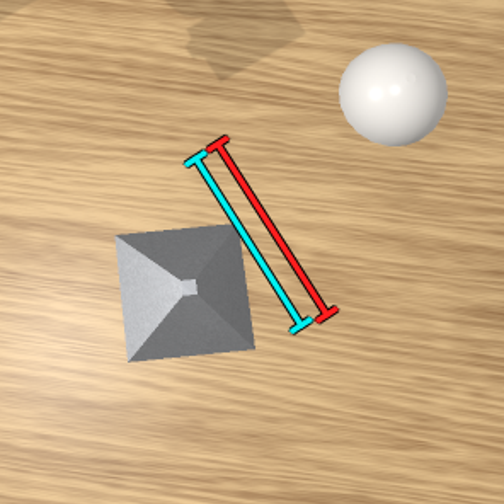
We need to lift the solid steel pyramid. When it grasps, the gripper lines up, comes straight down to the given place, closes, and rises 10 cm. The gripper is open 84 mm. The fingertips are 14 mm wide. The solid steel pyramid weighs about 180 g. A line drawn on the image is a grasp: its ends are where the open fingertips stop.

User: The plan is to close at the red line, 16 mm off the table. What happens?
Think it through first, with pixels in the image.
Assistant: Open fingertips: [217, 144] and [326, 314]
Way in: clear.
Between the pads: nothing. They close 26 mm to the side of it.
Answer: The fingers miss it, and close on air.
